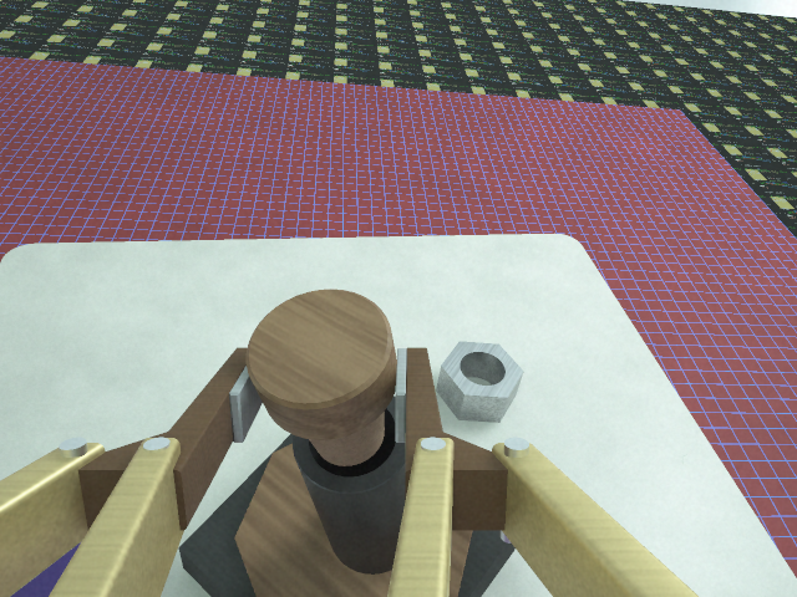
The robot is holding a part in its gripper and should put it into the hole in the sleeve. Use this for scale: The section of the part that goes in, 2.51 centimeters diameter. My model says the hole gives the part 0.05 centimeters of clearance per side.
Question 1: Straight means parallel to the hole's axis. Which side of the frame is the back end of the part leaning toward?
Left
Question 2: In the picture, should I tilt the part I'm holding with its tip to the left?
Yes
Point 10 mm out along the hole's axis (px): x=348, y=418
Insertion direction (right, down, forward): [0.04, 0.63, 0.78]
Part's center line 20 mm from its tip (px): x=336, y=396
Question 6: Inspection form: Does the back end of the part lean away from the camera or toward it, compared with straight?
The back end leans 2° away from the camera.
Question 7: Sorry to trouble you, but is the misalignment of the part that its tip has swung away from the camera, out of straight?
No
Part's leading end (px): x=349, y=433
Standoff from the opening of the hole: 4 mm
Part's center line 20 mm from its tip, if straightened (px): x=340, y=398
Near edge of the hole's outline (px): x=362, y=475
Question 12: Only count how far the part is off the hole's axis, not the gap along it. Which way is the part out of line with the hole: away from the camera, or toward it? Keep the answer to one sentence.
It is out of line toward the camera.
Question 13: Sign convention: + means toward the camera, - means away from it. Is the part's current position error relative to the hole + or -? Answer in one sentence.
The error is +.
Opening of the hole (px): x=352, y=434
